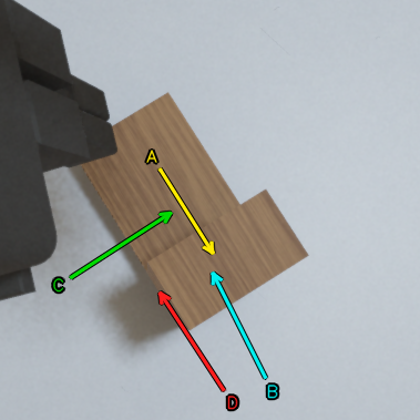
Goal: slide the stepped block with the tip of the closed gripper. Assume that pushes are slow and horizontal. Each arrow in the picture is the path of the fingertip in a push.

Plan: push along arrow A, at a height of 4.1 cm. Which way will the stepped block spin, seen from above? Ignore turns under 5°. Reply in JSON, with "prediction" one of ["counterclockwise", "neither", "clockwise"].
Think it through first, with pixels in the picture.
The push goes from (160, 169) to (212, 252).
In the picture, it goes mostly down.
The center of mass is at (198, 238).
The push's line passes through the center of mass.
Pushing down, through the center of mass, slides it with almost no turn.
Answer: {"prediction": "neither"}
